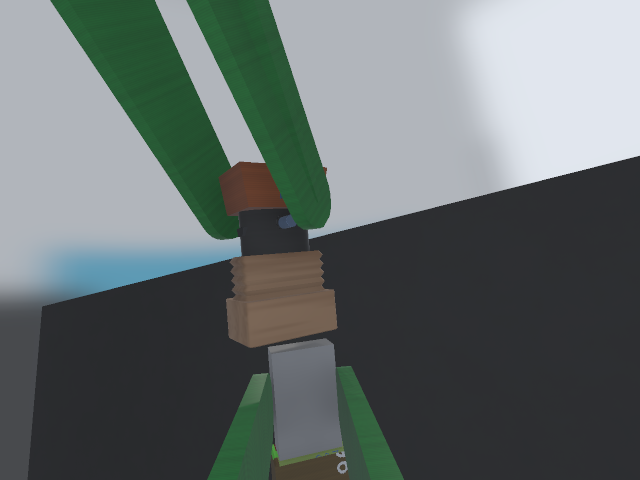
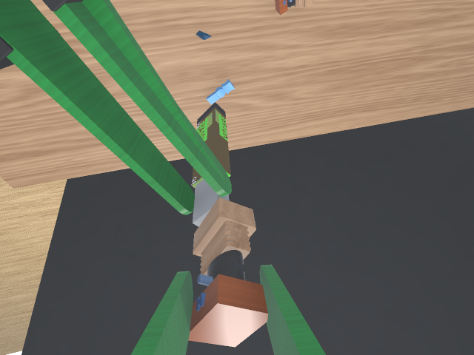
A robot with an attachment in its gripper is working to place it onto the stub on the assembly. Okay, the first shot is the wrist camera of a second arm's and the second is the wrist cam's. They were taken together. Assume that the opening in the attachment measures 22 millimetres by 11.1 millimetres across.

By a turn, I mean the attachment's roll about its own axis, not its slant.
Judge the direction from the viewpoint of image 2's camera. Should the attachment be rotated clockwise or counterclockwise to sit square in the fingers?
counterclockwise

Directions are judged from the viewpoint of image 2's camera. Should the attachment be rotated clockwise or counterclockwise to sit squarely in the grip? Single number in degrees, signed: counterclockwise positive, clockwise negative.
31

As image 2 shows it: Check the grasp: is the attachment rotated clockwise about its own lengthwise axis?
yes

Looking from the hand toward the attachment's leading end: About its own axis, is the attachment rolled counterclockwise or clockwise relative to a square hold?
clockwise
